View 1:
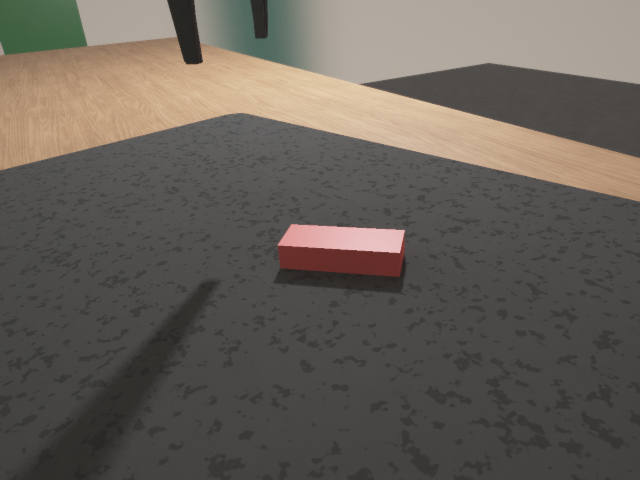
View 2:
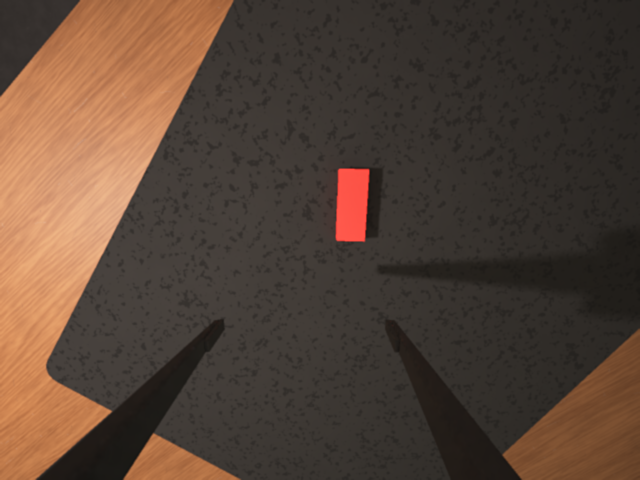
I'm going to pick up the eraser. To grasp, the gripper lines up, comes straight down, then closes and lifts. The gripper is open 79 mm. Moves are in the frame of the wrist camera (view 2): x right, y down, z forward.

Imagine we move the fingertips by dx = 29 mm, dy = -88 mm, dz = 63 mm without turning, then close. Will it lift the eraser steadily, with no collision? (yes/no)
yes

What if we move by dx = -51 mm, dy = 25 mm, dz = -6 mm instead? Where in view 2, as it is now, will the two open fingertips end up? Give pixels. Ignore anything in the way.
[112, 380] and [279, 381]

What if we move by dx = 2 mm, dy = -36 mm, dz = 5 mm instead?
[231, 251] and [385, 250]

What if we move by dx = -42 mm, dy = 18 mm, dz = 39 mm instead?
[183, 332] and [304, 332]

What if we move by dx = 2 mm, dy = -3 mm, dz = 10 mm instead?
[235, 311] and [384, 311]
